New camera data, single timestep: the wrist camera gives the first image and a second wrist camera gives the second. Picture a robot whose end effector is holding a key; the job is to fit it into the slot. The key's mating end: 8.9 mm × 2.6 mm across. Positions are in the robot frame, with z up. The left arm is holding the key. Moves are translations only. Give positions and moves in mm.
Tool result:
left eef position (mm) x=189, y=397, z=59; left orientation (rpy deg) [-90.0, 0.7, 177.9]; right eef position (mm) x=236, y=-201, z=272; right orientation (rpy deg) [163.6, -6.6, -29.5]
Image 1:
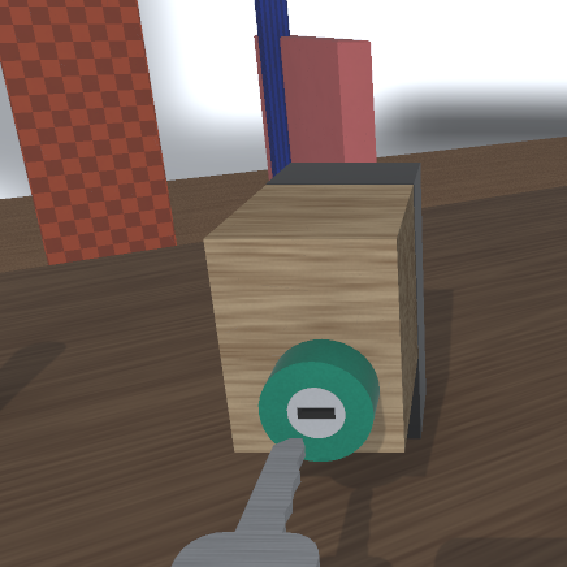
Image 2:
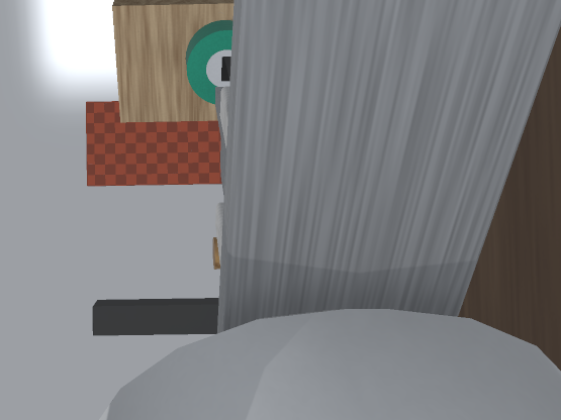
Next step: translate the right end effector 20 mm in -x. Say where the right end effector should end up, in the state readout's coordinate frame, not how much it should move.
x=216, y=-201, z=272
